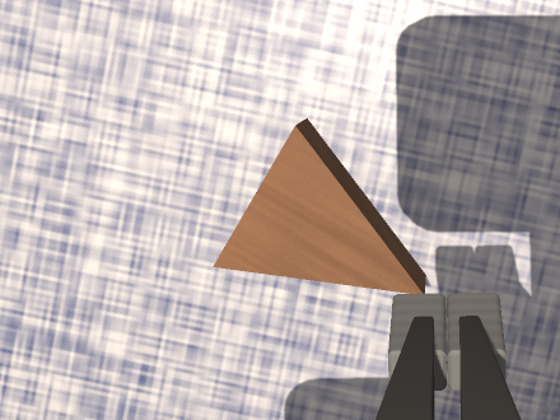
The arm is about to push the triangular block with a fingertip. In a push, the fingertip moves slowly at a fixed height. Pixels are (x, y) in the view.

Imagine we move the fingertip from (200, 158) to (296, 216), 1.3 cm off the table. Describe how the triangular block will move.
It slides along with almost no turn.
